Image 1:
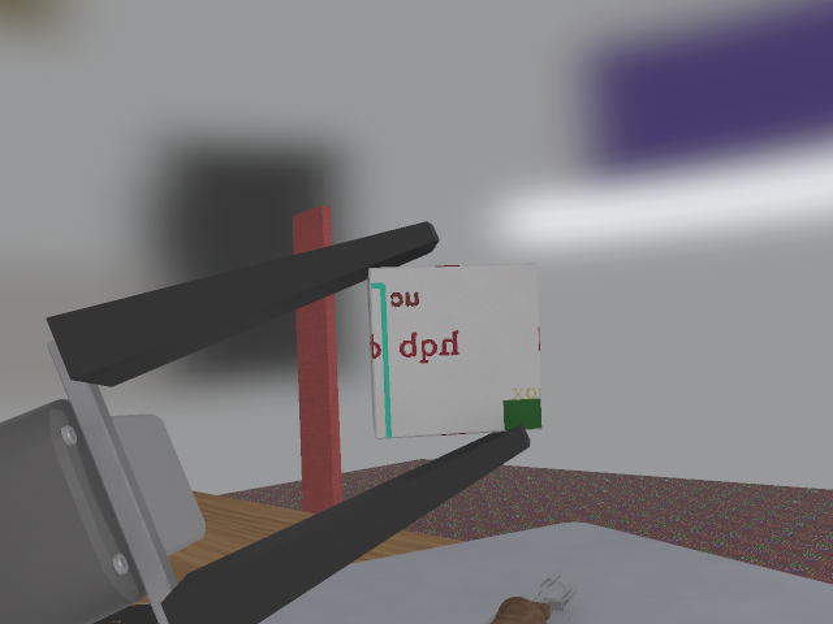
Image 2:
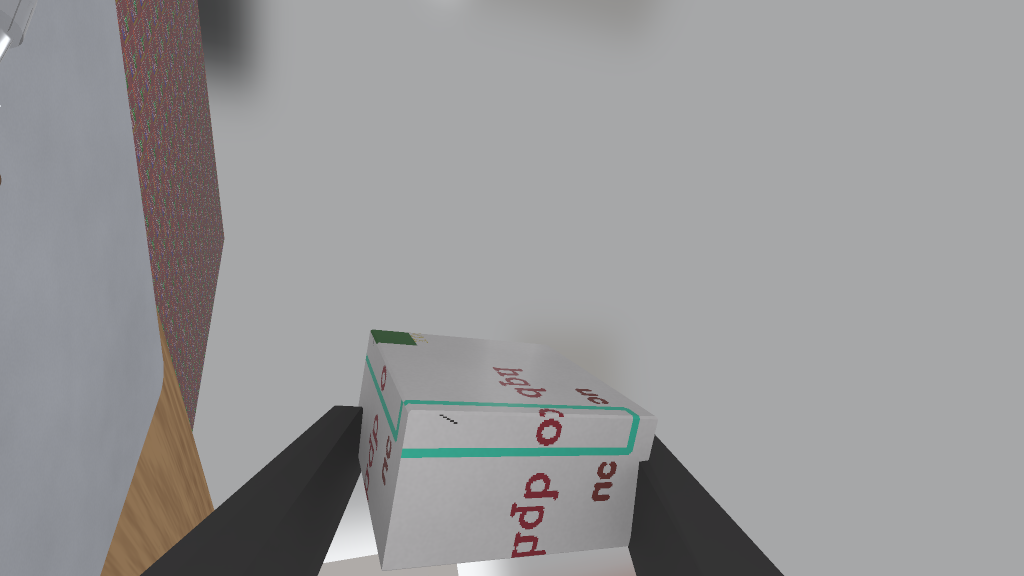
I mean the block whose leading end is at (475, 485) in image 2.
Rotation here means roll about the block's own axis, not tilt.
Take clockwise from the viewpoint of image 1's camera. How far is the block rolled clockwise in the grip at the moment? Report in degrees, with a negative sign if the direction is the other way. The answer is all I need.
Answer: 21
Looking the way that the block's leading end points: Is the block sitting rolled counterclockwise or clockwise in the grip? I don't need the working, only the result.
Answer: counterclockwise
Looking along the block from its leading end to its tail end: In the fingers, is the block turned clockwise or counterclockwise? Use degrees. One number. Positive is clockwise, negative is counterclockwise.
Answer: 21
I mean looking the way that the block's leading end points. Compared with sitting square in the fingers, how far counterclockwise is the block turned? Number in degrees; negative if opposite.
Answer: 21
